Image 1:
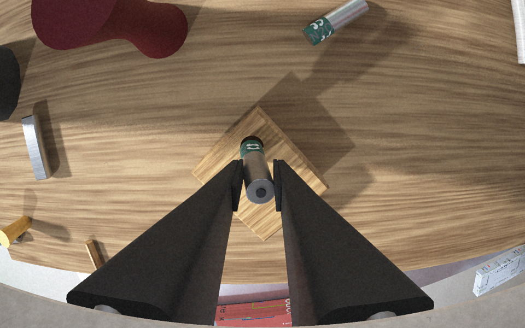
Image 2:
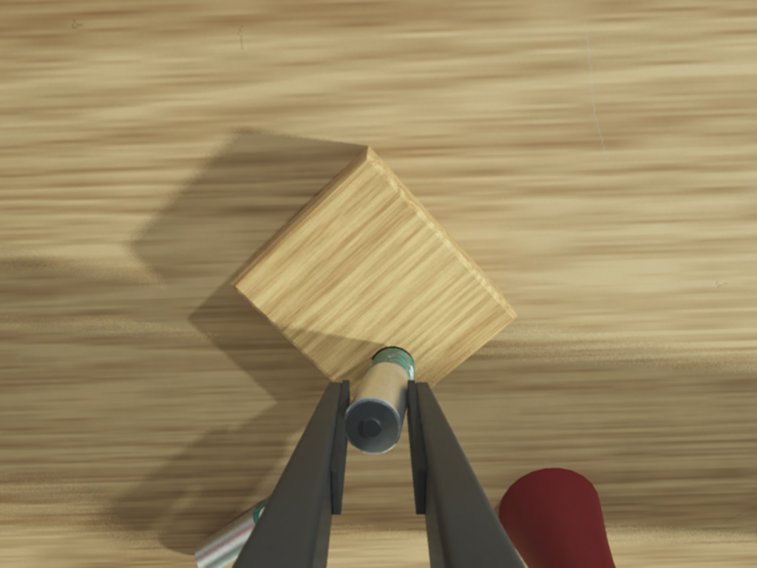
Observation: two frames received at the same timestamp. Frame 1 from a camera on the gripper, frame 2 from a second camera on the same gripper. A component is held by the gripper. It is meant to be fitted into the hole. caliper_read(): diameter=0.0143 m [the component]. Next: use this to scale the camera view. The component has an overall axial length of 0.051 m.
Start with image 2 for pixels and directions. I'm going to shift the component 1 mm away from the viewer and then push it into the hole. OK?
Not yet. Swing the component's rear end 7 degrees to the right and 10 degrees away from the viewer, pivoting on its leading end. Then make that move, and guide it straight in.
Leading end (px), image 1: (251, 150)
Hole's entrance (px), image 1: (251, 147)
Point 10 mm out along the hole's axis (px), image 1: (251, 150)
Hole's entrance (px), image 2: (392, 366)
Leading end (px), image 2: (393, 369)
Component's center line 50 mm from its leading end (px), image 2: (372, 426)
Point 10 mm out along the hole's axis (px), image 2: (392, 380)
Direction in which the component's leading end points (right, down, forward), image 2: [0.13, -0.13, 0.98]
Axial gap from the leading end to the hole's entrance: 4 mm
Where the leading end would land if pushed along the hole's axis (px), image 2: (392, 364)
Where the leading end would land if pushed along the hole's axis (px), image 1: (251, 148)
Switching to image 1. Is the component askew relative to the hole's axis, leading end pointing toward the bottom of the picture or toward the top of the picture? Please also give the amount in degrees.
Up, 10 degrees
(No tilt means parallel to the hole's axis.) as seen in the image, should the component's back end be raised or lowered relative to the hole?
it should be raised.
